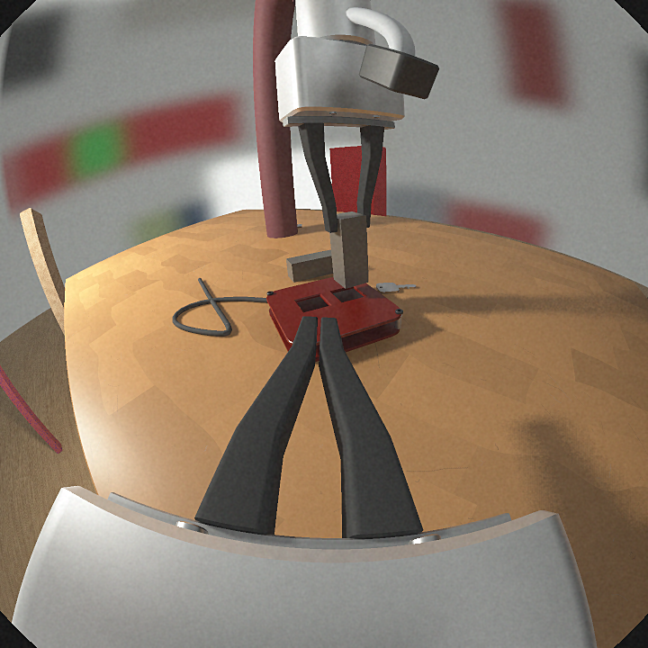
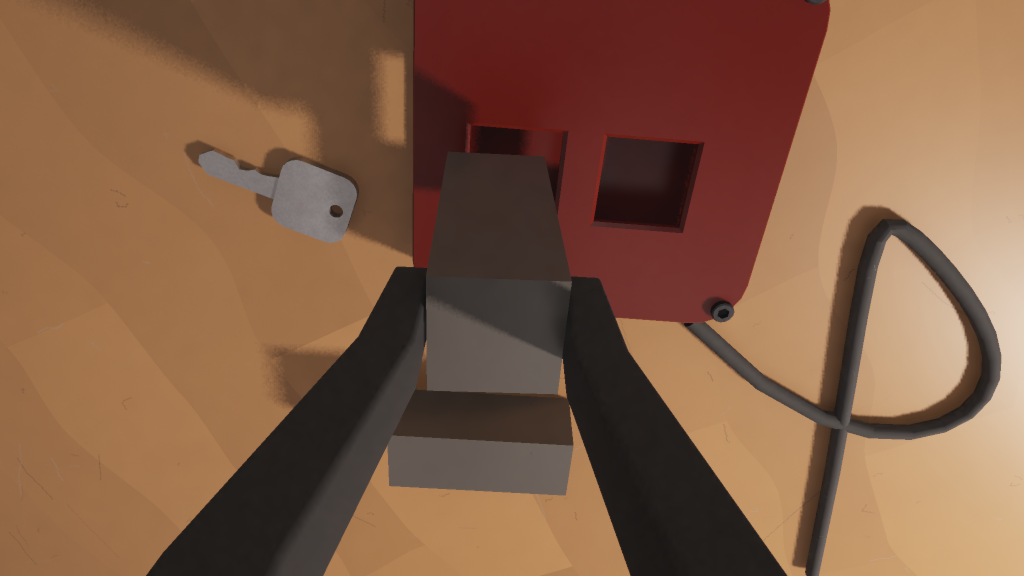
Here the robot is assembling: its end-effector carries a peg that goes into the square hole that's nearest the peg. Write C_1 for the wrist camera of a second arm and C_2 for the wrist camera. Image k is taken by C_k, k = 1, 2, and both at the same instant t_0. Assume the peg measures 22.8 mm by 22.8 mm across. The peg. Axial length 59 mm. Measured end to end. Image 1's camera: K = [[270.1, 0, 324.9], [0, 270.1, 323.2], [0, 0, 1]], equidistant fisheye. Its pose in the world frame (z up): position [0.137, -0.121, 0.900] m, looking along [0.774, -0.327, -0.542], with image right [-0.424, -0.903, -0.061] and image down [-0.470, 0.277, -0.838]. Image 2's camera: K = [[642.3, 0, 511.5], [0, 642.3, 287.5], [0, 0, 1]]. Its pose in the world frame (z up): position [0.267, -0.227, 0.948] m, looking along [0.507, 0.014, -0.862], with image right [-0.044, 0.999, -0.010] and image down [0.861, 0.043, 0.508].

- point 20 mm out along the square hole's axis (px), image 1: (347, 272)
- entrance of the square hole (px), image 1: (348, 293)
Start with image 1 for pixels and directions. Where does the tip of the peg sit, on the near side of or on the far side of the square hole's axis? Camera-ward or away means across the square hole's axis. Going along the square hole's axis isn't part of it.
far side
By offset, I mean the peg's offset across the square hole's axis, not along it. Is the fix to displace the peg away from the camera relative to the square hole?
No
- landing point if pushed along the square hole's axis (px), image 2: (495, 183)
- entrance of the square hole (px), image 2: (513, 174)
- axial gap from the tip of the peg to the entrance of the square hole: 10.3 mm
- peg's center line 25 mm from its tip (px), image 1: (349, 254)
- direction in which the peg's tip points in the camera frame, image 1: [0.10, 0.83, 0.55]
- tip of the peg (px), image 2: (494, 199)
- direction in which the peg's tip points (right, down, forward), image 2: [-0.03, -0.51, 0.86]
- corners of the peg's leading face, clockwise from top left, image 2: (447, 151), (544, 156), (536, 242), (446, 239)
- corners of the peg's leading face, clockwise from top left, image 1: (333, 279), (355, 273), (368, 282), (345, 288)
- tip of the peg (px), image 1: (350, 280)
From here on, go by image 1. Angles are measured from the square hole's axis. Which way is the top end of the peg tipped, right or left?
It's tipped left.
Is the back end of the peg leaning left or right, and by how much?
Left, 2°
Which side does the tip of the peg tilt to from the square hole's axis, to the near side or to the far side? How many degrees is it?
1 degree to the far side
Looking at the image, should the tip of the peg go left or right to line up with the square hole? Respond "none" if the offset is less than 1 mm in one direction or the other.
left
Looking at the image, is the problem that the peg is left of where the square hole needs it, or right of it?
It's right of it.
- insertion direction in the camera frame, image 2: [0.01, -0.51, 0.86]
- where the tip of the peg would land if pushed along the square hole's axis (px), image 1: (351, 291)
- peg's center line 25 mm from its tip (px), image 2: (494, 245)
